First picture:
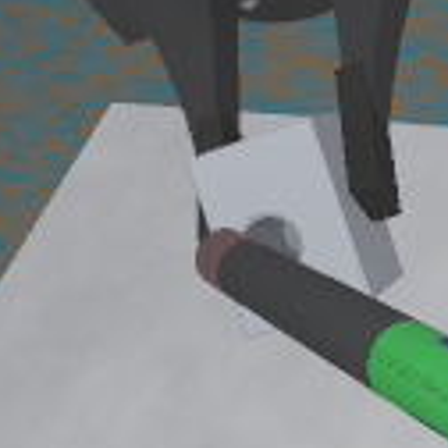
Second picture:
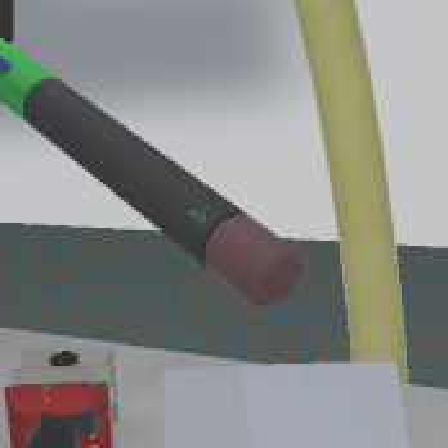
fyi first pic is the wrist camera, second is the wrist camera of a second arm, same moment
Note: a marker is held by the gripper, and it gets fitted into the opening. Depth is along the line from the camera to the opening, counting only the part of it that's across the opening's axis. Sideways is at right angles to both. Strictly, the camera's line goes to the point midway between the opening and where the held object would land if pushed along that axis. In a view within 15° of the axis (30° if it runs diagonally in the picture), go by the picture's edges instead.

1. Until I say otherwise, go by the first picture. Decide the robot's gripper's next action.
Tilt the marker's rear end 18.6 degrees up in the image and 36.2 degrees away from the camera, pivoting on its leading end. Shift the marker 2.5 mm down in the image. Then slide it straight in.
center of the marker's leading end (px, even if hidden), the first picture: [222, 256]
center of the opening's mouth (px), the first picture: [268, 248]
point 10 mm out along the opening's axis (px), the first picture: [253, 255]
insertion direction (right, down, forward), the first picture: [0.20, -0.11, 0.97]
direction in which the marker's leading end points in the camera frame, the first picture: [-0.48, -0.15, 0.87]
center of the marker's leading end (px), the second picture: [279, 281]
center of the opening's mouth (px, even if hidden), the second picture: [285, 423]
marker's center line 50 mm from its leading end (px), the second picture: [113, 154]
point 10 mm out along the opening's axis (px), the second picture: [280, 365]
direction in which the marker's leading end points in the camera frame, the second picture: [0.57, 0.57, -0.59]
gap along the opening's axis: 24.6 mm
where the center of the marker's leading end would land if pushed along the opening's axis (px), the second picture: [291, 417]
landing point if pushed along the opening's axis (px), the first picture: [262, 238]
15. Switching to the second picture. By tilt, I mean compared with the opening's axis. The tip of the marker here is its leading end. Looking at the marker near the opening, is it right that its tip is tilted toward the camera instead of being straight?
Yes
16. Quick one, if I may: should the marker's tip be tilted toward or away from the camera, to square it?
Away
